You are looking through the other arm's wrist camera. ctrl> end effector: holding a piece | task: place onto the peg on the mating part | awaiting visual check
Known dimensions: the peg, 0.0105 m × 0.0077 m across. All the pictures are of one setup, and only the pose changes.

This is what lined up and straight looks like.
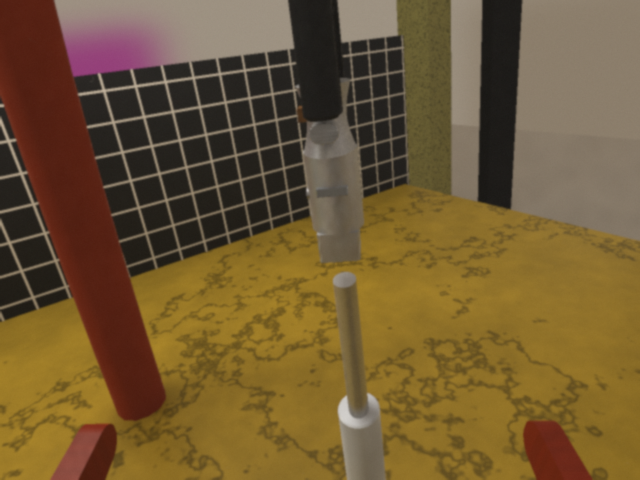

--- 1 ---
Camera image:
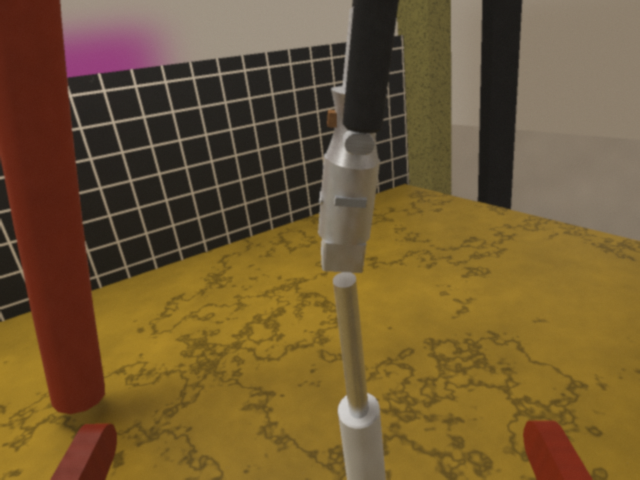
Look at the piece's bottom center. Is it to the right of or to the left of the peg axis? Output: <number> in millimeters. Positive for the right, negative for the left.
-0.5

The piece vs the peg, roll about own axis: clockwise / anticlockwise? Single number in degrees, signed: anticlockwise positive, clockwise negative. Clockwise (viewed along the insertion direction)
6

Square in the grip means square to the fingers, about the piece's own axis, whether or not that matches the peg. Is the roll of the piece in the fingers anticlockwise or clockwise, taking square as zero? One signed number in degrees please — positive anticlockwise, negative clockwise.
4

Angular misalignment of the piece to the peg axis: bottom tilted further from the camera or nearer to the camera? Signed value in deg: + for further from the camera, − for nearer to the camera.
1

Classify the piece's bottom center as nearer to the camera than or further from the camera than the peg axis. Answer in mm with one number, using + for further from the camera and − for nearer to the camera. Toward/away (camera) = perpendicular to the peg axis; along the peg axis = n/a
-2.5
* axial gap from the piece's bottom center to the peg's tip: 8.0 mm

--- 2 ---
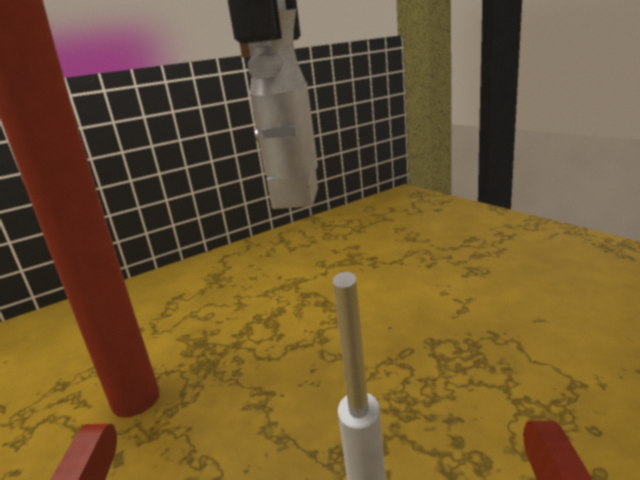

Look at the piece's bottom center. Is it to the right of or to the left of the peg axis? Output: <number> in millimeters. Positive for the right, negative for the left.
-12.0

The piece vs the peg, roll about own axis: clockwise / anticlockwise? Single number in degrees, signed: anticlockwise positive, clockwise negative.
-1

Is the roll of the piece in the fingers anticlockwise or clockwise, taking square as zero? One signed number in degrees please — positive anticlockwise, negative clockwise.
0

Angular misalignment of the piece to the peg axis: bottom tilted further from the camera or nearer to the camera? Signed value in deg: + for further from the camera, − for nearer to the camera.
4

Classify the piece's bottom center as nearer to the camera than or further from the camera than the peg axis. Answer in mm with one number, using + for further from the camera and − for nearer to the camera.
3.0
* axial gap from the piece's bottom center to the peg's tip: 28.8 mm

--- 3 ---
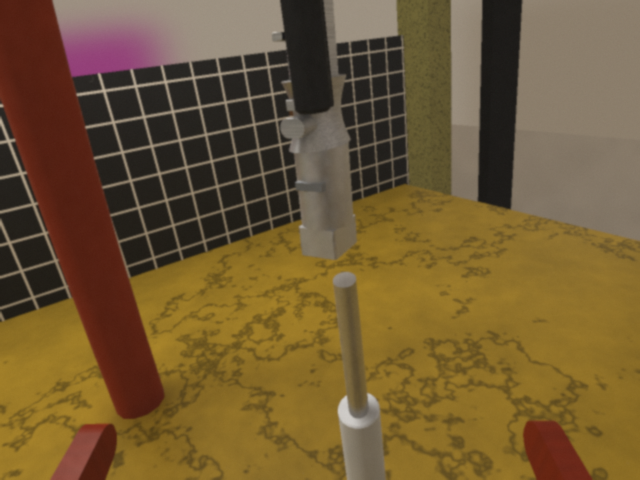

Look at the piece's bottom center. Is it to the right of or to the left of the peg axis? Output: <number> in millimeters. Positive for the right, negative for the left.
-3.5

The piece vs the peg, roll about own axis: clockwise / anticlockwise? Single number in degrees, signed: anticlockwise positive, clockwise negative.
-25

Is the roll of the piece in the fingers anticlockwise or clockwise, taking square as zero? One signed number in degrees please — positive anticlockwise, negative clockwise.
-25

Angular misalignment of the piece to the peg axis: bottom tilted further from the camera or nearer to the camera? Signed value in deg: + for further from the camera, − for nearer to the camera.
-1

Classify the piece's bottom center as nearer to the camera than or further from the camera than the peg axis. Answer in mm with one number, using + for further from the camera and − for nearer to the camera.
0.2
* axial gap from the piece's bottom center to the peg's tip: 11.6 mm

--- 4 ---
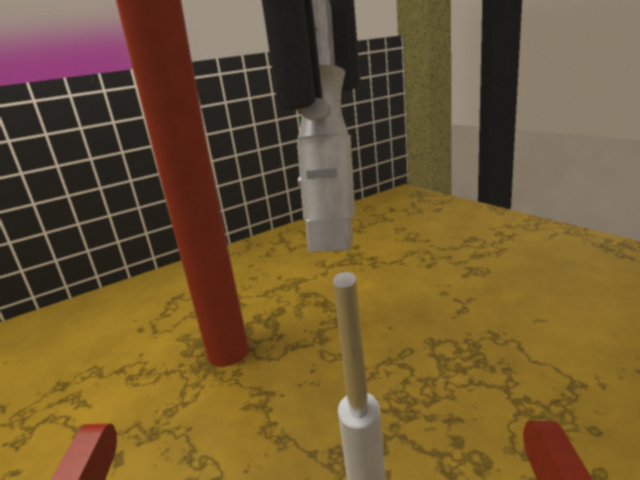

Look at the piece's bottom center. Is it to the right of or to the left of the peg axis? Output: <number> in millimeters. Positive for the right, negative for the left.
-2.9

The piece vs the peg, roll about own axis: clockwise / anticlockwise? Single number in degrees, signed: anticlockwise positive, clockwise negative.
-3

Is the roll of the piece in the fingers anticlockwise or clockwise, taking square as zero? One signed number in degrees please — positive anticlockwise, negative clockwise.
16

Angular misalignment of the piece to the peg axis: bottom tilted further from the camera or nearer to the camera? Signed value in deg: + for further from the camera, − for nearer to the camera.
-14

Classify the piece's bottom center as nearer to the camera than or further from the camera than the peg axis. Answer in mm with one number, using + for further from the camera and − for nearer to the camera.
-3.2
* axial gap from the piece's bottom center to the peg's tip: 13.7 mm

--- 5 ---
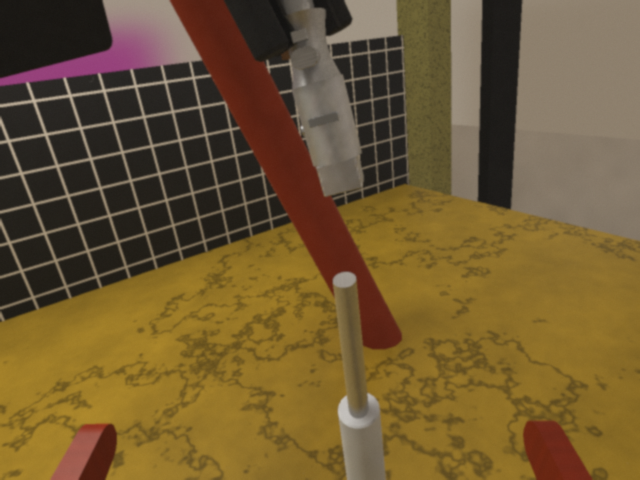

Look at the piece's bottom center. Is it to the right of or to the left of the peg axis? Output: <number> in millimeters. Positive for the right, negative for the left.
3.3

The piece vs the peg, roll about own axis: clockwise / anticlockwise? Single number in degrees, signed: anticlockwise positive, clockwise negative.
-1

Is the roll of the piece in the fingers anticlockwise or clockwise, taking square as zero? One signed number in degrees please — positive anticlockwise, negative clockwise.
31

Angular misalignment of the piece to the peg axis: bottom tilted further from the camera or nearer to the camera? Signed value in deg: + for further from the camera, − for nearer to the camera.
-4

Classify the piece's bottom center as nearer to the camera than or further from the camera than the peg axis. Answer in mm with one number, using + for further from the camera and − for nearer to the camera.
10.5
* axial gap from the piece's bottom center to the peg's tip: 28.2 mm

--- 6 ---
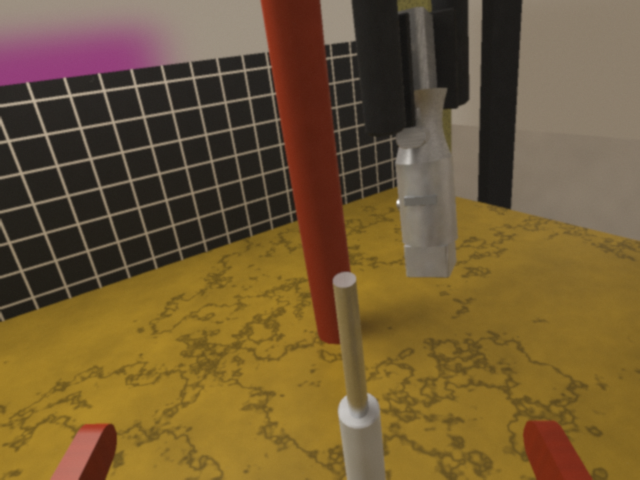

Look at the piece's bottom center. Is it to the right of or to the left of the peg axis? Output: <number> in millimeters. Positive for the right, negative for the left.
27.4

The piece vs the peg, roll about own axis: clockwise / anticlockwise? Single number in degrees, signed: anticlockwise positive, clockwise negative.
-18

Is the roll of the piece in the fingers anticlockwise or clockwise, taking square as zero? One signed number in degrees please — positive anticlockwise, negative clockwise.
19

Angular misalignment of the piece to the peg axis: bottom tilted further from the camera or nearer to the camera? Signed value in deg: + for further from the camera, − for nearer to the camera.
-10

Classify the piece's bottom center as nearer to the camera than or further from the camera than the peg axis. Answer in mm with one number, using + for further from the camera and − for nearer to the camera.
-6.3
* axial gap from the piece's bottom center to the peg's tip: 5.3 mm
